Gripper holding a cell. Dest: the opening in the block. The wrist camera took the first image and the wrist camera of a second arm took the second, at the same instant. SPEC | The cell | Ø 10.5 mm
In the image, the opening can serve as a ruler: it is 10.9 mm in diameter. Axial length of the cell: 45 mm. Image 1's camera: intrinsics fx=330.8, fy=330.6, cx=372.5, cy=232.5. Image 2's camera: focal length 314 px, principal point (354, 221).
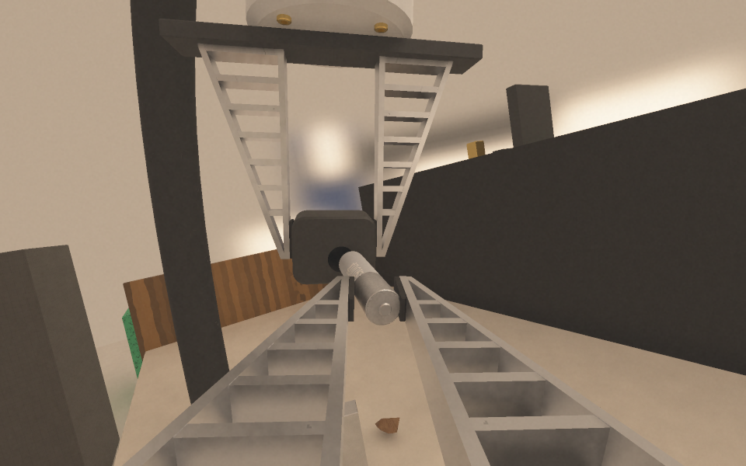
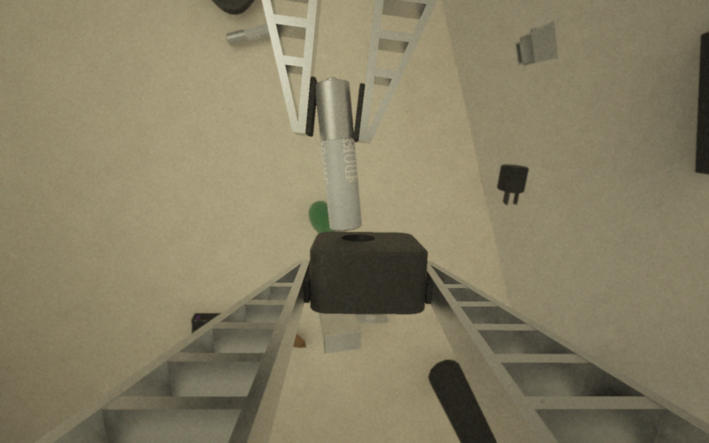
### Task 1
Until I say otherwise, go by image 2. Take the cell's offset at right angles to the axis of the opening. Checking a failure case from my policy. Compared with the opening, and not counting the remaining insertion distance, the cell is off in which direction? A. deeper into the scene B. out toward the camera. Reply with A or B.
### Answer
A
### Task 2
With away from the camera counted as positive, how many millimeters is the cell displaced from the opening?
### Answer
0.9 mm
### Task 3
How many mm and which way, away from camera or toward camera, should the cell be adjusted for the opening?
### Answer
0.9 mm toward the camera.
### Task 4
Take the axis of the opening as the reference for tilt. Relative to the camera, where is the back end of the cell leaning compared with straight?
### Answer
Toward the camera
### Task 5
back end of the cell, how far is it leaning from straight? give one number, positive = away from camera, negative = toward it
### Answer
-1.6°
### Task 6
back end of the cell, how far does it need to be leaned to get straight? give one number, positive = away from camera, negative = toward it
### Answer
+1.6°
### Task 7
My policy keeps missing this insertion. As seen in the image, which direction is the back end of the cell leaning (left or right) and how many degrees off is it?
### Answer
Left, 6.3 degrees
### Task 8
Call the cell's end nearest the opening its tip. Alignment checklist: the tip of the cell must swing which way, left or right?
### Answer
left
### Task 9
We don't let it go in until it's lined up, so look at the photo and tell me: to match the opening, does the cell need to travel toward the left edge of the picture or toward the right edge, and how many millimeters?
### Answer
Toward the right edge, 4.0 mm
